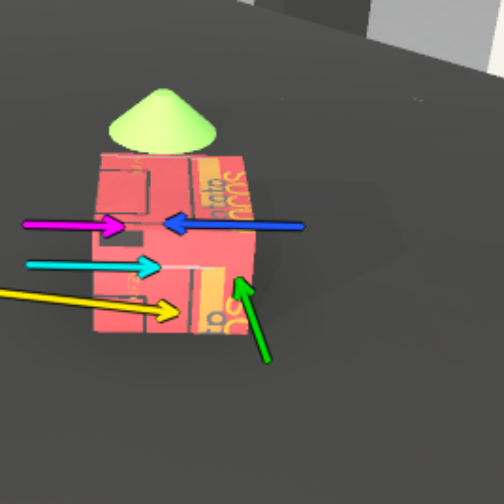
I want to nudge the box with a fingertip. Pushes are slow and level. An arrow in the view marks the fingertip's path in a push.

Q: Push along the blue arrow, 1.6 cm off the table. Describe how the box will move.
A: It slides, and turns counterclockwise by about 20° (seen from above).
